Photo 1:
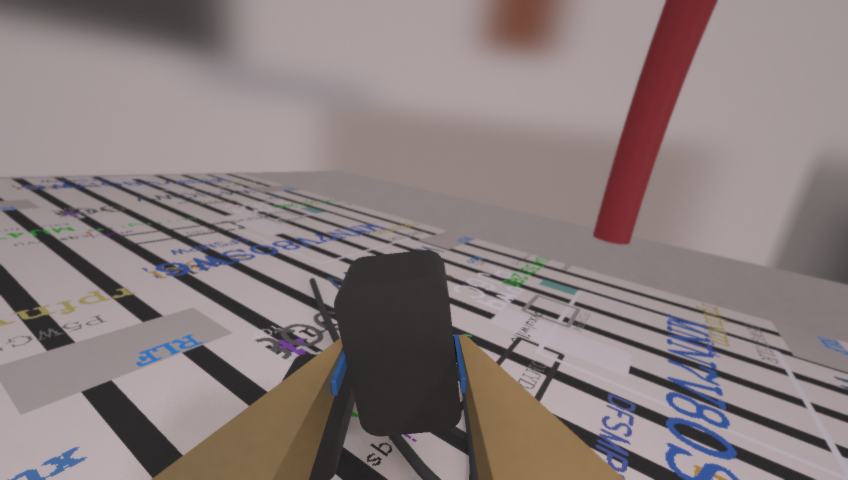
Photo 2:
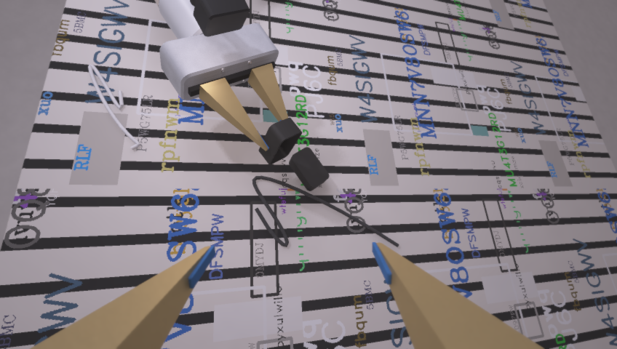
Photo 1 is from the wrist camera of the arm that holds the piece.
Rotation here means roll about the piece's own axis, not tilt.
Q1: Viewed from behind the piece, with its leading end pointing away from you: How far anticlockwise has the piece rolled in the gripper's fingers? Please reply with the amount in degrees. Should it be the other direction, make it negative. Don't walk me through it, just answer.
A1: 5
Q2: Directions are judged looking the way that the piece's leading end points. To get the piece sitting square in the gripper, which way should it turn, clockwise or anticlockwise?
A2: clockwise
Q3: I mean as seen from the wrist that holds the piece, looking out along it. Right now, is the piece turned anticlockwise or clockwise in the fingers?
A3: anticlockwise
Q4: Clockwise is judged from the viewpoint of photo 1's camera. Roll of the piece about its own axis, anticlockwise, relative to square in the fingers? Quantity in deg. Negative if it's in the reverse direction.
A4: 5
